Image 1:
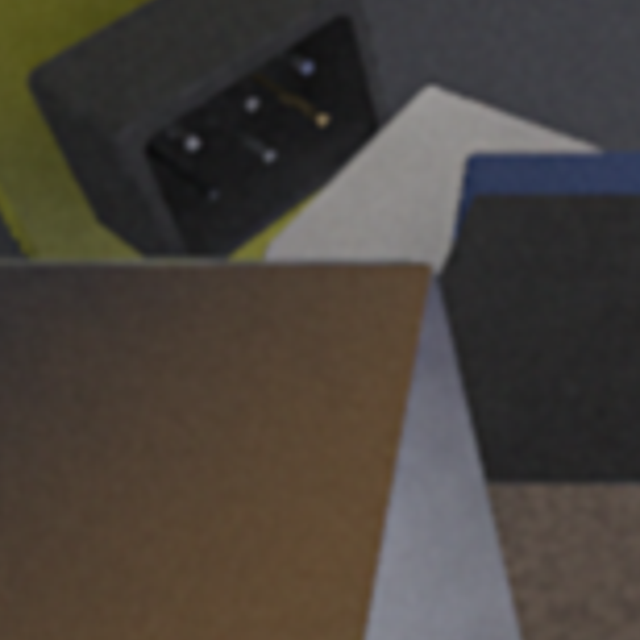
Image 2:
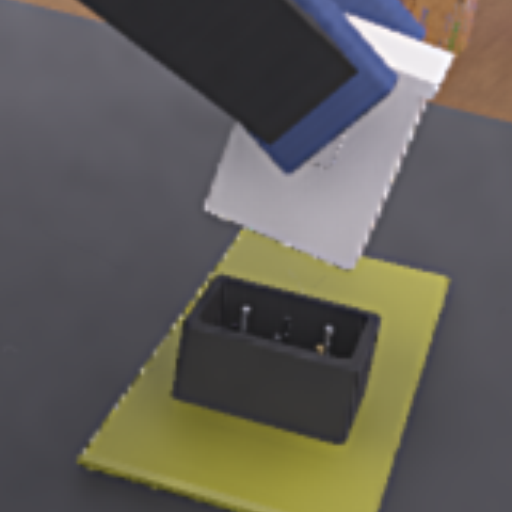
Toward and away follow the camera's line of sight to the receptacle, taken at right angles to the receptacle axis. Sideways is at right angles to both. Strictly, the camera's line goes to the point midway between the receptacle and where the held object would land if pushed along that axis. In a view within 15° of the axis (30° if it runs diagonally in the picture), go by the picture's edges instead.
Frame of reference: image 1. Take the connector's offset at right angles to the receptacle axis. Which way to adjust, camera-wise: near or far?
Far.

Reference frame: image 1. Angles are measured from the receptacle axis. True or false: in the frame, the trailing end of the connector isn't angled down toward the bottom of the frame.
True

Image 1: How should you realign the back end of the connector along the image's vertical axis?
Tilt it down

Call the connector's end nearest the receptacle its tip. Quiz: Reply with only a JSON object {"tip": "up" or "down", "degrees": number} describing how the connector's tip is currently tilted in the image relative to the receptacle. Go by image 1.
{"tip": "down", "degrees": 9}

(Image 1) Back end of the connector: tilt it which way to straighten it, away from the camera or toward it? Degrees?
Toward the camera, 4°

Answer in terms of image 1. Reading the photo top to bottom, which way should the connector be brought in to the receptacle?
Toward the top

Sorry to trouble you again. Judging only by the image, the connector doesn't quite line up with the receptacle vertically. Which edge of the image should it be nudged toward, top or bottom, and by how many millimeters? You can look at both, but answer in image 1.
Top, 2 mm
